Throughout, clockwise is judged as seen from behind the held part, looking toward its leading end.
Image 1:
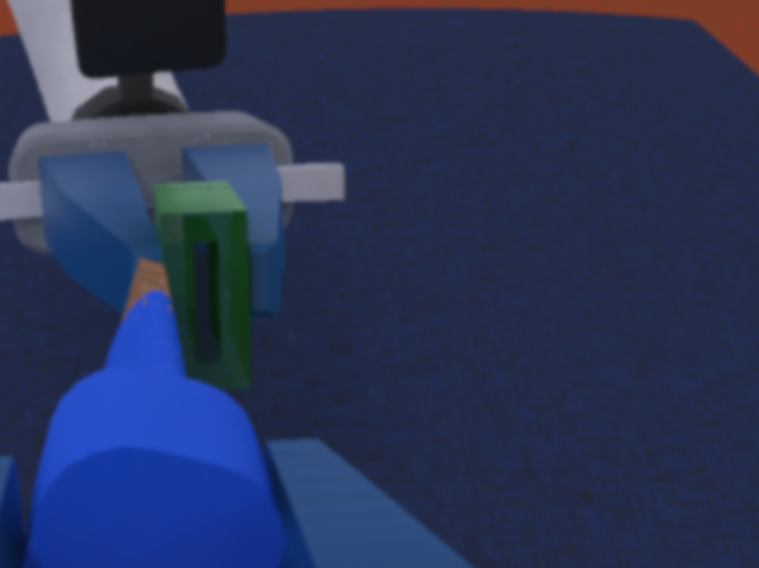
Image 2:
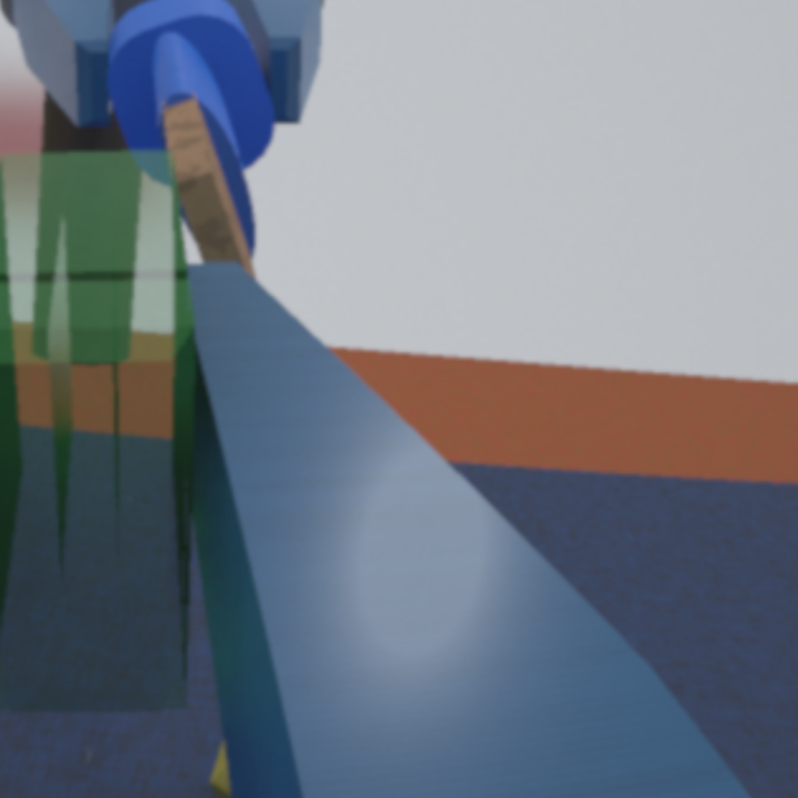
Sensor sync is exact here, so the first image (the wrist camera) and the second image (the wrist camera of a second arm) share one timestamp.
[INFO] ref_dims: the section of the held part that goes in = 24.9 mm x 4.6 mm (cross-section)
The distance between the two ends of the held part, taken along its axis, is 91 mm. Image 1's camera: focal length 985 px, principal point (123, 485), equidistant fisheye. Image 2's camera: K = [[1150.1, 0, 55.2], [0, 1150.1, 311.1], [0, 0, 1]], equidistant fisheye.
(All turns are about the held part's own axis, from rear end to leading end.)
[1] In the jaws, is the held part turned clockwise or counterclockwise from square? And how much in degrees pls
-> Clockwise, 19°

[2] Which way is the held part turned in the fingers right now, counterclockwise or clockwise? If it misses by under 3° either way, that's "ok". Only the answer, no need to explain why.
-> Clockwise

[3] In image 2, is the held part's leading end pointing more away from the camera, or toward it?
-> Toward
